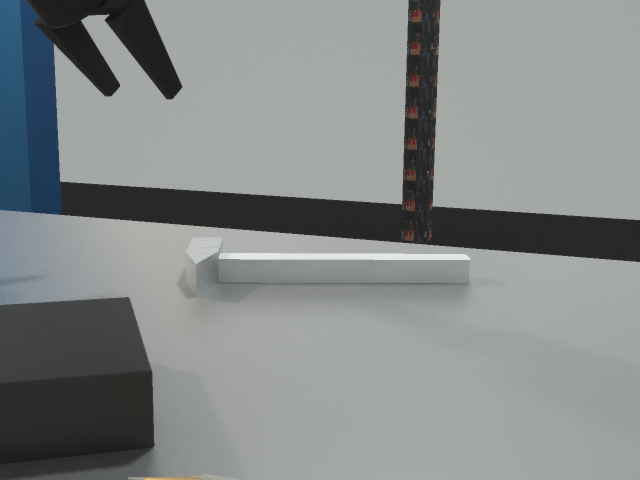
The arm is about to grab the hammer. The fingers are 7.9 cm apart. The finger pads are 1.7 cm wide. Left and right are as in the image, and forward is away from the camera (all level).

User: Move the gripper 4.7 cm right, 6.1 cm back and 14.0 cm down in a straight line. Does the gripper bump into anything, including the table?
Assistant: No
